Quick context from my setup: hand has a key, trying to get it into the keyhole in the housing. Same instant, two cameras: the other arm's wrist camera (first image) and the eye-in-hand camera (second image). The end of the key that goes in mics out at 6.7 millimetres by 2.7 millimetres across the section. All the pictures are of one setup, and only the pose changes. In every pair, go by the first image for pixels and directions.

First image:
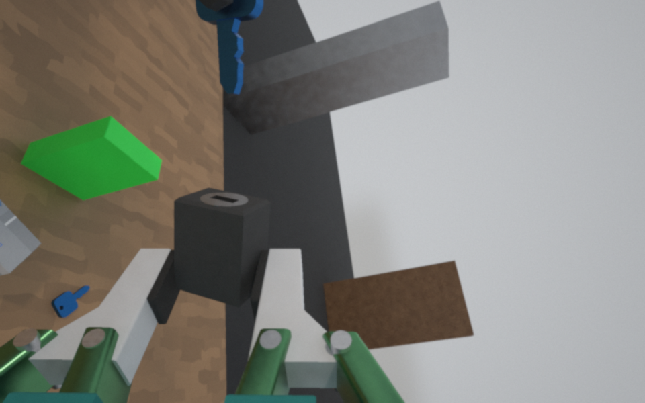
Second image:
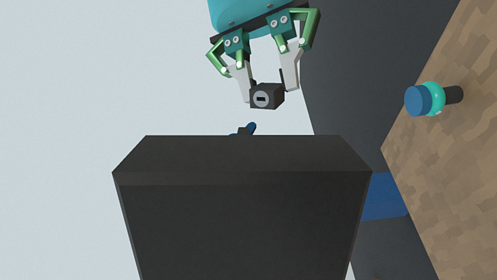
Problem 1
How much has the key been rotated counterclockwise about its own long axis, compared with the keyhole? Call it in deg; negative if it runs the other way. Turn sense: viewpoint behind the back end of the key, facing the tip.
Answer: -3

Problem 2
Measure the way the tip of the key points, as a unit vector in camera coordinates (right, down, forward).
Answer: [0.01, 0.99, 0.17]

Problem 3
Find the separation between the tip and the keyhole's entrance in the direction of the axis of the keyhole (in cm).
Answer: 2.76

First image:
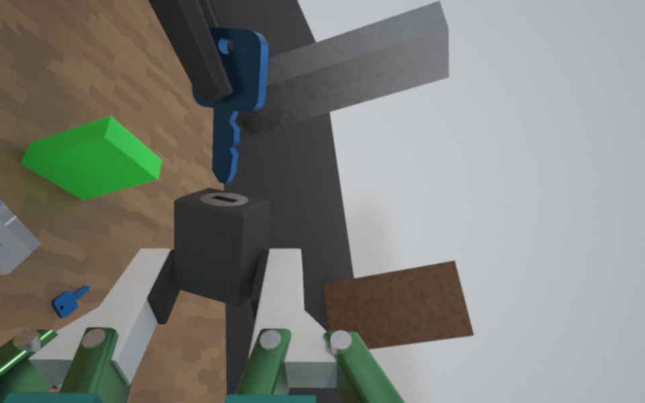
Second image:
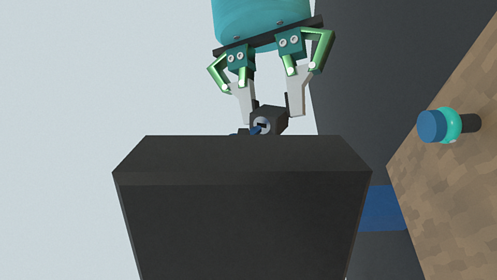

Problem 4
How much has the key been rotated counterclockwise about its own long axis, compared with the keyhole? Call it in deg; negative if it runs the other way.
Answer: 0

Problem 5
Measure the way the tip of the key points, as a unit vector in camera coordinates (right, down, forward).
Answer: [-0.11, 0.96, 0.28]

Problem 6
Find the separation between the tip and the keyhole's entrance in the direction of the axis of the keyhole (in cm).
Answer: 0.47

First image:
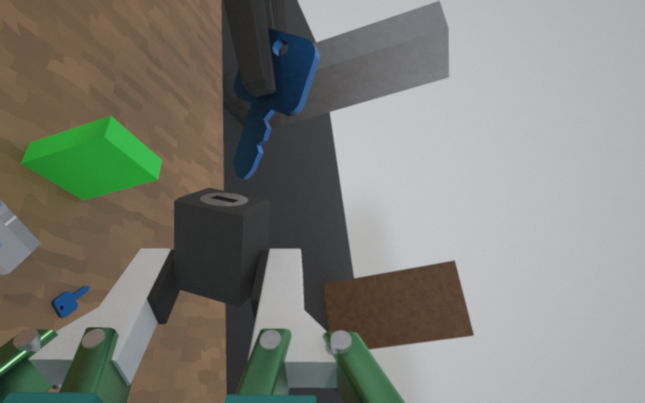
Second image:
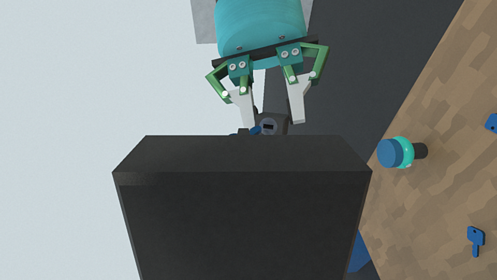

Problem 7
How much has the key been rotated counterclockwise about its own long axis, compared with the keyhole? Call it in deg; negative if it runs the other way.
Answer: 0

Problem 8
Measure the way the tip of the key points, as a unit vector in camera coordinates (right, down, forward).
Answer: [-0.33, 0.94, 0.12]

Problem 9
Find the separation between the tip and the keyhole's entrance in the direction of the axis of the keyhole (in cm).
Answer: 0.68

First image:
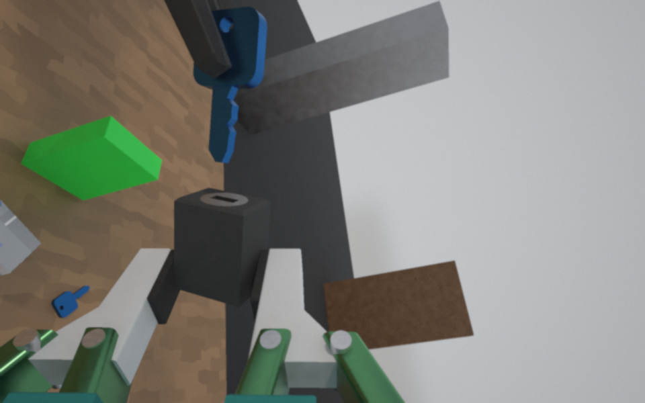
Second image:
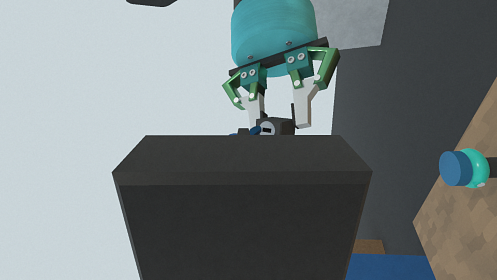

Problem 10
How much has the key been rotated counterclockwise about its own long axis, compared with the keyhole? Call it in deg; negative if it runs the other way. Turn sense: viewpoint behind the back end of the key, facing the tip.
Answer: -4

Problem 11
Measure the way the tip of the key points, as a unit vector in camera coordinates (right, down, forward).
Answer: [-0.08, 1.00, 0.04]

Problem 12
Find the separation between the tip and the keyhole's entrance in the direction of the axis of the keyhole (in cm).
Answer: 1.07

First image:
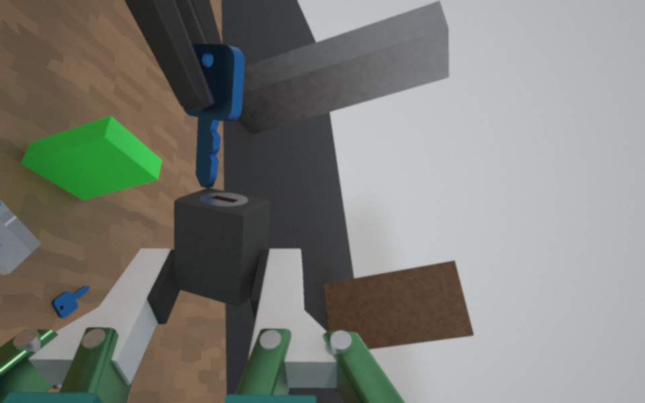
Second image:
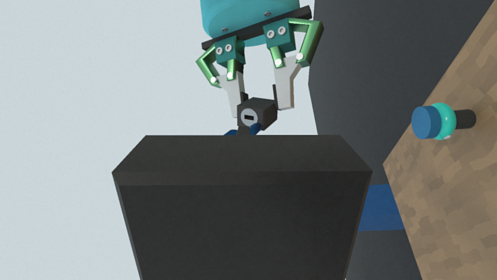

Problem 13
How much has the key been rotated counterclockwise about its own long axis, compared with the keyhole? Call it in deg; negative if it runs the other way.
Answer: -13

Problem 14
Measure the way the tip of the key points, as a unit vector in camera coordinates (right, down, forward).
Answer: [-0.12, 0.97, 0.23]

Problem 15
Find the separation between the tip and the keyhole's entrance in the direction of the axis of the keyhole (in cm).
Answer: 0.13
